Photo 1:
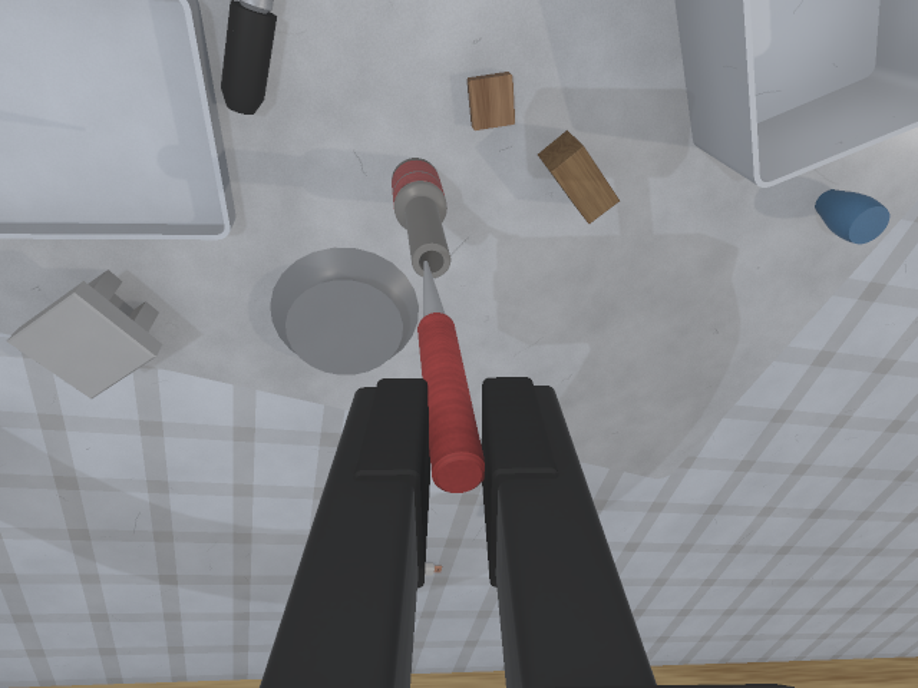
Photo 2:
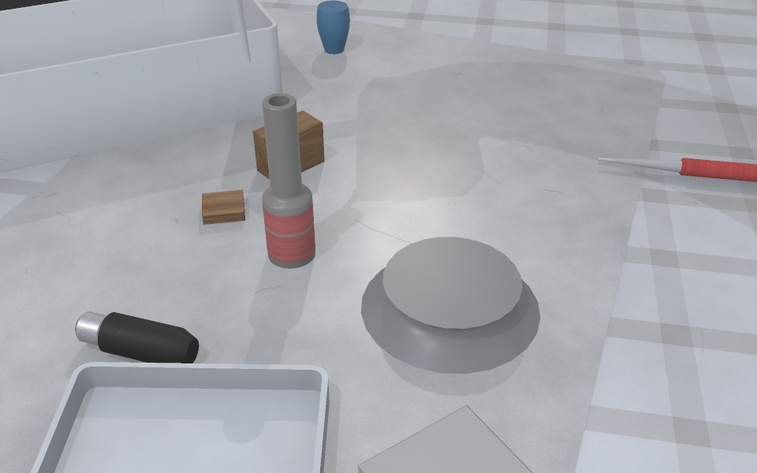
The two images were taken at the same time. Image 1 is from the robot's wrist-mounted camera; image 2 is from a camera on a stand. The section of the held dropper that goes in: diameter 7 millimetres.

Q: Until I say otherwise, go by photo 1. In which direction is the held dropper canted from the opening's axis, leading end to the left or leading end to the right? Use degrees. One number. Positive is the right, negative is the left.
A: 0
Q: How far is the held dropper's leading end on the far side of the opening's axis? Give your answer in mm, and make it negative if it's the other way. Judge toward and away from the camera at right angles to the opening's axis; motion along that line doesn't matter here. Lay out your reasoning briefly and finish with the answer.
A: Photo 1: leading end at (425, 262), opening at (431, 261)
Photo 2: leading end at (249, 61), opening at (279, 100)
Let g be the gap along the axis, d the offset away from photo 1's camera, and s the offset to the right in photo 1
s ≈ -2.1 mm
In photo 1 it looks -0.1 mm out along the axis: 0.47 g + 0.88 d + 0.01 s = -0.1
In photo 2 it looks 17.1 mm out along the axis: 0.88 g + 0.02 d + 0.48 s = 17.1
Solving: g = 20.8 mm, d = -11.2 mm
So: -11.2
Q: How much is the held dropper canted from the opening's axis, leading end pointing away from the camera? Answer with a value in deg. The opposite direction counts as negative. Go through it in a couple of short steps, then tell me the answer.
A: Leading end at (425, 262)
50 mm back along its center line: (437, 334)
If it were straight, that would be at (441, 350)
The difference has a component of 16.1 px nearer to the camera
At about 3.08 px/mm, that's 16.1 / 3.08 = 5.2 mm
Its tail end leans asin(5.2 / 50) = 6° that way, so its leading end points further from the camera
So: 6
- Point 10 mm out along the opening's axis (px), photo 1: (434, 274)
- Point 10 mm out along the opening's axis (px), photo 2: (277, 80)
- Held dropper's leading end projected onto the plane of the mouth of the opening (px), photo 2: (253, 105)
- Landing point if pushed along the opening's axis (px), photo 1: (420, 236)
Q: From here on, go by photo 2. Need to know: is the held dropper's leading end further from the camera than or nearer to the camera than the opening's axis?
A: Nearer
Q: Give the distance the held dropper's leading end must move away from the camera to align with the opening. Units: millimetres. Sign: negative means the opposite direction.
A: 2.4
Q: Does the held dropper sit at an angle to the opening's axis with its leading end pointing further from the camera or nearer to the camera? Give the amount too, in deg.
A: 1° further
